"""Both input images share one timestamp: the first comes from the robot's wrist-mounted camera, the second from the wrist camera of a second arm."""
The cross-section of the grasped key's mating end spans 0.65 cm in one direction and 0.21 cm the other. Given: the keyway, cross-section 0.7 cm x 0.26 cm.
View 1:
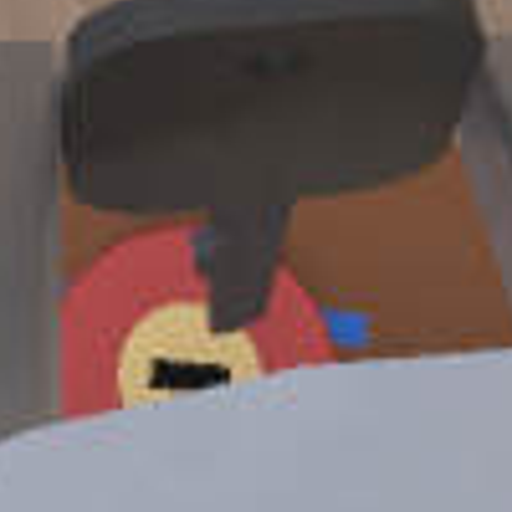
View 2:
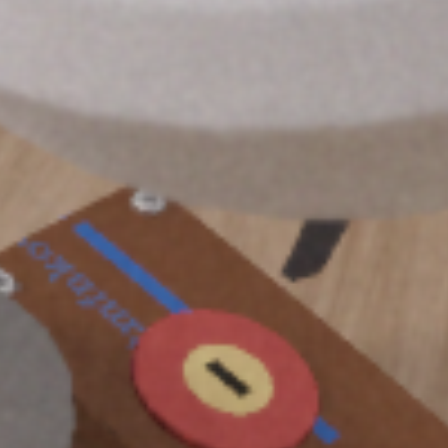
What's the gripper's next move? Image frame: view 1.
Swing the grasped key's tail end 10° down in the image, pivoting on its leading end. Turn it 12° clockwise, as seen from its tail end. Move the grasped key 1 mm left and 1 mm down in the image. Then guide it straight in.
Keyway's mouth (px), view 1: (189, 377)
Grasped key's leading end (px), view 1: (219, 321)
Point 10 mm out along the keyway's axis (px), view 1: (196, 356)
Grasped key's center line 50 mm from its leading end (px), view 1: (280, 20)
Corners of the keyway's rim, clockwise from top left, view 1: (151, 358), (230, 365), (228, 396), (149, 388)
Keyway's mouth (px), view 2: (228, 378)
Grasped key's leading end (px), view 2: (288, 275)
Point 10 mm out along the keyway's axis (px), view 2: (251, 328)
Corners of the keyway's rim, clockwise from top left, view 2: (203, 366), (215, 358), (253, 390), (241, 398)
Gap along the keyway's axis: 20 mm
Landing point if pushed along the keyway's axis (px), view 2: (239, 380)
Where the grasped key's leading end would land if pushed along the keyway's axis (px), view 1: (203, 366)
